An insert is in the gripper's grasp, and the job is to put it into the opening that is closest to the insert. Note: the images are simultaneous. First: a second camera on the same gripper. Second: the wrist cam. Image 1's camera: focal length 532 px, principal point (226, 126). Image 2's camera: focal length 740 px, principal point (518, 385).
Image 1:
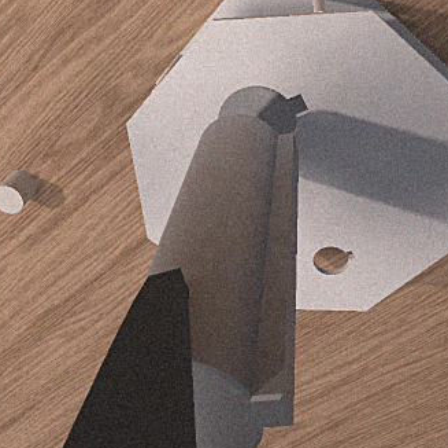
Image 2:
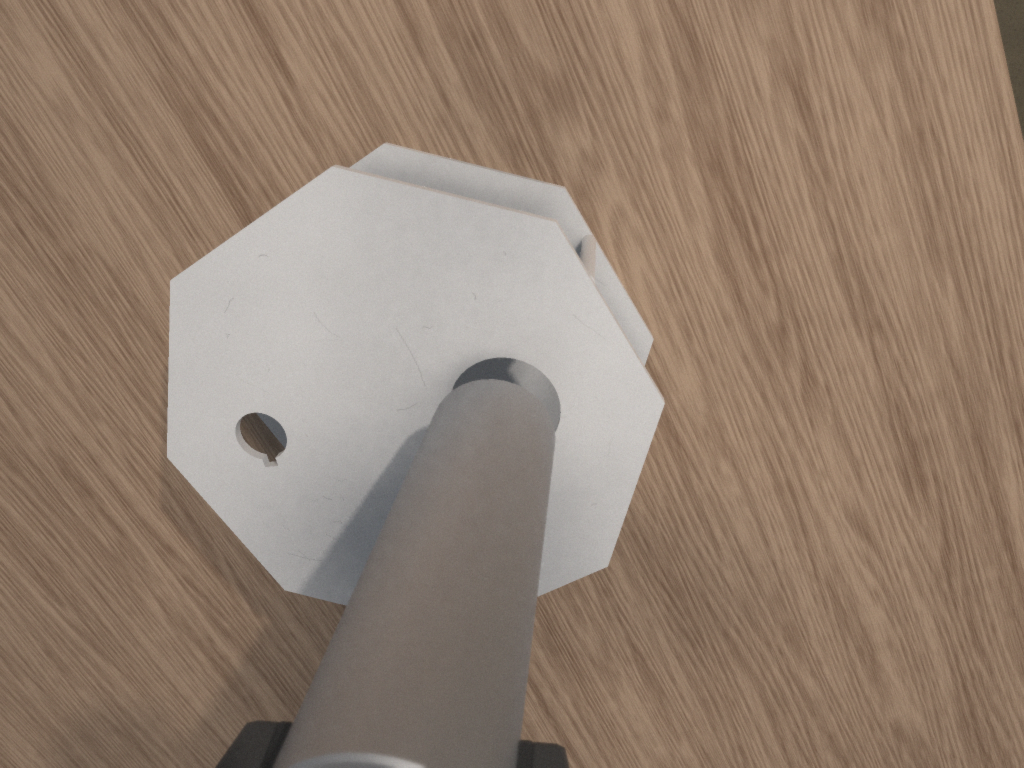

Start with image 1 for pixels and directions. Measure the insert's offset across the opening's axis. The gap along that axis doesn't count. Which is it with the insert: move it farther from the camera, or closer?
Move it closer to the camera, 2 mm.

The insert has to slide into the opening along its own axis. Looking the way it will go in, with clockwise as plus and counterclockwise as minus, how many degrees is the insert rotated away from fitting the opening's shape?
+12°
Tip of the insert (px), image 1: (240, 152)
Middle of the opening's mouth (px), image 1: (257, 123)
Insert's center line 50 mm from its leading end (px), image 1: (223, 225)
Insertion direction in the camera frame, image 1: [0.13, -0.42, 0.90]
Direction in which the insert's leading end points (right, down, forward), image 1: [0.13, -0.42, 0.90]
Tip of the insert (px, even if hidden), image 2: (493, 435)
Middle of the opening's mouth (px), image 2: (504, 409)
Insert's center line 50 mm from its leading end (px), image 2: (463, 543)
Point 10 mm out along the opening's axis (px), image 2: (500, 424)
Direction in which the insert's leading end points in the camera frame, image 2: [0.10, -0.41, 0.90]
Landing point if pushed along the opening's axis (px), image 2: (504, 395)
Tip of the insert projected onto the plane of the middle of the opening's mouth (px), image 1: (246, 125)

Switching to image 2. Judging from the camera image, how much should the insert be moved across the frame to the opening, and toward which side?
1 mm toward the right
